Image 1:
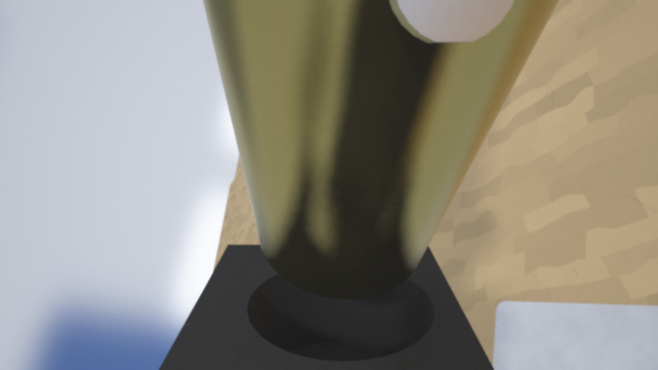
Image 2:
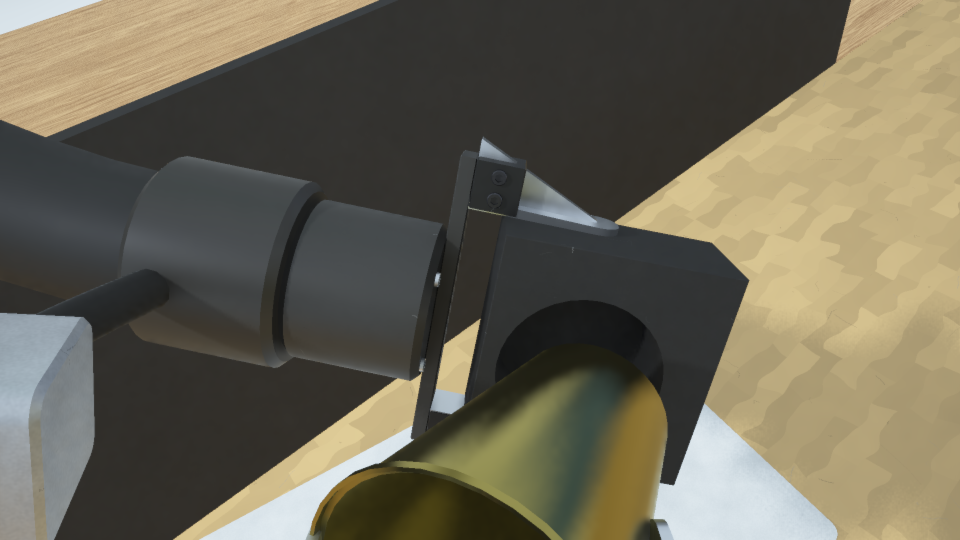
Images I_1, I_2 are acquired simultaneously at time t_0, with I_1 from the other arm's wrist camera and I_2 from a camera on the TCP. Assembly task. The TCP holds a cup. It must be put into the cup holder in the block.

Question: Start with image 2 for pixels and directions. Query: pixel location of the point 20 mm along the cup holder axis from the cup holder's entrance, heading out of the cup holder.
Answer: [586, 409]
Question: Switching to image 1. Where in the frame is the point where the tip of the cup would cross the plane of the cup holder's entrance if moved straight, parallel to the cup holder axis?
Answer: [340, 302]
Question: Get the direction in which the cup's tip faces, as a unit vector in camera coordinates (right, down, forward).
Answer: [-0.07, 0.74, 0.66]
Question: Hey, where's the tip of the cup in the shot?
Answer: [341, 230]
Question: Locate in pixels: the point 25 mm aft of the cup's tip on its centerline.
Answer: [349, 165]
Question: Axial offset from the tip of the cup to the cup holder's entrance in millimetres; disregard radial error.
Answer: 24.1 mm
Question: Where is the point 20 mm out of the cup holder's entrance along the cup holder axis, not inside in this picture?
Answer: [341, 243]
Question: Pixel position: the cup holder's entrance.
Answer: [340, 301]
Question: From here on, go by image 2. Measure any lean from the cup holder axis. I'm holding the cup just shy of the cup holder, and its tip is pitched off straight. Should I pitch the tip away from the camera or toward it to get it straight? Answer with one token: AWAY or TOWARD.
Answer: TOWARD
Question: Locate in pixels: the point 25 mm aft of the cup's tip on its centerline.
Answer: [559, 459]
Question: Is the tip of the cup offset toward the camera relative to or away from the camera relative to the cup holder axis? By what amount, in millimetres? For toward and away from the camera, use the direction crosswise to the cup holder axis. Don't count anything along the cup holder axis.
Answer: 0.1 mm toward
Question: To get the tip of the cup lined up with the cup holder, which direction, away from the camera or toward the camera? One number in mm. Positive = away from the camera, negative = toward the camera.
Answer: 0.1
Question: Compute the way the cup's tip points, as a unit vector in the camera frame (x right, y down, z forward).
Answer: [0.45, -0.31, 0.84]
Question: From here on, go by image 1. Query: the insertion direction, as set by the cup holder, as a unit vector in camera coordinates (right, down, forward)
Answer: [-0.01, 0.96, 0.28]
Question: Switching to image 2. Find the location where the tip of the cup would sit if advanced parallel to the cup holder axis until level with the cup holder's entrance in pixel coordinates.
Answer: [578, 377]
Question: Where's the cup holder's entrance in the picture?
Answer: [578, 377]
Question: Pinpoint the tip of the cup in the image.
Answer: [587, 416]
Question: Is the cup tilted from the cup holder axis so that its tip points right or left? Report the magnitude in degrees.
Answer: 24° right
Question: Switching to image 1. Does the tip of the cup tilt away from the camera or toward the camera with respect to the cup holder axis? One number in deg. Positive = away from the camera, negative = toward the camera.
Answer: 25
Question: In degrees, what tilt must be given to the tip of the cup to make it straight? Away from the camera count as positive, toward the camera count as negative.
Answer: -25°
